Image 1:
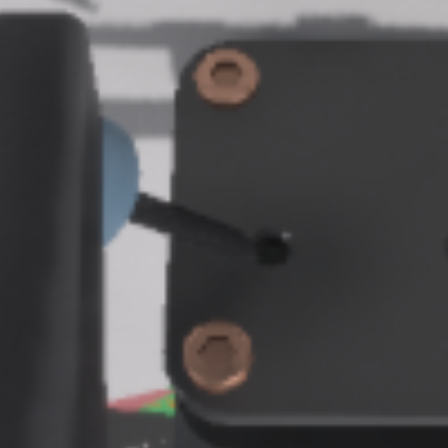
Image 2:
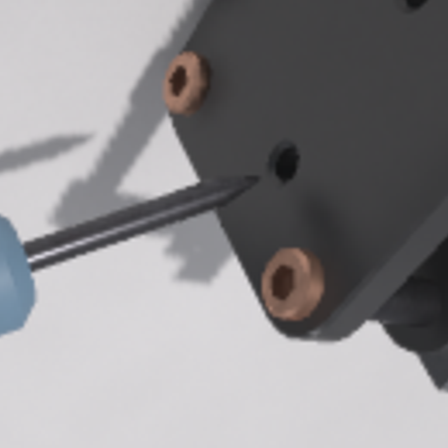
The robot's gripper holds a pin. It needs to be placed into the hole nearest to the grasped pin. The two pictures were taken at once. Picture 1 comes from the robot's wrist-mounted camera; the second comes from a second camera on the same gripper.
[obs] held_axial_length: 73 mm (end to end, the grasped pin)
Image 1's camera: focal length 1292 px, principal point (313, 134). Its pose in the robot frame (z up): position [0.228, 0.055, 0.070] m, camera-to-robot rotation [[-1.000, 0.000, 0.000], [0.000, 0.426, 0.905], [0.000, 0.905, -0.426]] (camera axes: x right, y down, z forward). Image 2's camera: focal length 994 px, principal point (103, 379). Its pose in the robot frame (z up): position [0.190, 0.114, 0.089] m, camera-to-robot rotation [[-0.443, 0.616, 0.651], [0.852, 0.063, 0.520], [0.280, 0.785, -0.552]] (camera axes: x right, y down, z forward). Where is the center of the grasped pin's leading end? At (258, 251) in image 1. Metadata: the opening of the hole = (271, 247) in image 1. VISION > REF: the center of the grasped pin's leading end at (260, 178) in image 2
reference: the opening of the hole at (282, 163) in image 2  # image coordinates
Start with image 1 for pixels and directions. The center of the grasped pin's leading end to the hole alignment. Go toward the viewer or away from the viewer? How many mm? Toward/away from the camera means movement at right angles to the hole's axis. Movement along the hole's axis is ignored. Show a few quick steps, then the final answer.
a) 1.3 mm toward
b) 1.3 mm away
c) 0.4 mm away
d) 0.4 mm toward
Image 1: tip at (258, 251), hole at (271, 247)
Image 2: tip at (260, 178), hole at (282, 163)
Let g be the gap along the axis, d the offset away from image 1's camera, and s the offset to the right in image 1
s ≈ -1.4 mm
In image 1 it looks -0.3 mm out along the axis: 0.35 g + 0.94 d + 0.01 s = -0.3
In image 2 it looks 1.7 mm out along the axis: 0.77 g + 0.57 d - 0.29 s = 1.7
Solving: g = 2.6 mm, d = -1.3 mm
So: b
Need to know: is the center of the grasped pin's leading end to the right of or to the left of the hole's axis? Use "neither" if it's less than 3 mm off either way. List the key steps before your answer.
Tip at (258, 251), hole at (271, 247)
Gap along the axis ≈ 2.6 mm
Pushed straight in, it lands at (259, 260)
Its miss has a component of 13.8 px to the left
Scale that way ≈ 10.06 px/mm
Offset = 13.8 / 10.06 = 1.4 mm
So: neither
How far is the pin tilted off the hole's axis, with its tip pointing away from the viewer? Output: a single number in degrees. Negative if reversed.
3
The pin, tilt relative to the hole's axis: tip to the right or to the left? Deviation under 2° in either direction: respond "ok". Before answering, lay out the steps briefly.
Tip at (258, 251)
20 mm back along its center line: (128, 204)
If it were straight, that would be at (248, 169)
The difference has a component of 124.3 px to the left
At about 11.92 px/mm, that's 124.3 / 11.92 = 10.4 mm
Its rear end leans asin(10.4 / 20) = 31° that way, so its tip points to the right
So: Right
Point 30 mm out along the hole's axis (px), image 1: (260, 115)
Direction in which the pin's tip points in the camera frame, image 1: [0.51, 0.27, 0.81]
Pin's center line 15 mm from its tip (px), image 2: (113, 228)
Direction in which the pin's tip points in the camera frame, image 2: [0.93, -0.34, 0.16]
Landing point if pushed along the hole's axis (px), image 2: (280, 182)
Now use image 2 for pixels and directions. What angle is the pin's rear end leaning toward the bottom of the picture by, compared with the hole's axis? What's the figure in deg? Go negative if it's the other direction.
29
